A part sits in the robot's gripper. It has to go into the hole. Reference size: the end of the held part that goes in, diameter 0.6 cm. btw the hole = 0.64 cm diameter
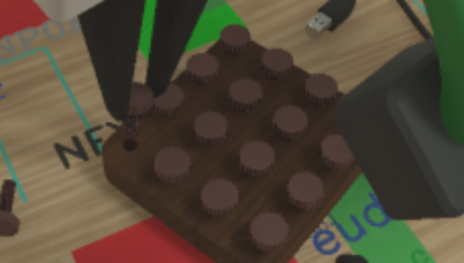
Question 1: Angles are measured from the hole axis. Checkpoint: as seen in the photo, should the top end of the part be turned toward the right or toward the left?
left
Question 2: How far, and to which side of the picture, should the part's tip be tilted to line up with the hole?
8° to the right
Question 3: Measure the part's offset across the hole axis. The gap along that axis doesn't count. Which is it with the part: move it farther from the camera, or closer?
Move it closer to the camera, 2.9 mm.
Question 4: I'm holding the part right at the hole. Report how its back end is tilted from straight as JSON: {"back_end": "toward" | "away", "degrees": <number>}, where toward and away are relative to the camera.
{"back_end": "away", "degrees": 5}
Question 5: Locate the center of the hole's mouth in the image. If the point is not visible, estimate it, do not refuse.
(130, 144)
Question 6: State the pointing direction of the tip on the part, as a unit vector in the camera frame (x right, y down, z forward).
[-0.06, 0.74, 0.67]
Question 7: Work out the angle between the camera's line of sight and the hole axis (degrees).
36 degrees
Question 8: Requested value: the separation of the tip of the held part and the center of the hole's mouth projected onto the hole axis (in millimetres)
4.2 mm
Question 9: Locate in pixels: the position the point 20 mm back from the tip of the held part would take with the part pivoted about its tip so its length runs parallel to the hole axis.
(129, 102)
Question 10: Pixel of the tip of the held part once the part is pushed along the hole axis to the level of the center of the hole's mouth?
(132, 139)
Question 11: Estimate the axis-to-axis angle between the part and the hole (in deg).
9 degrees
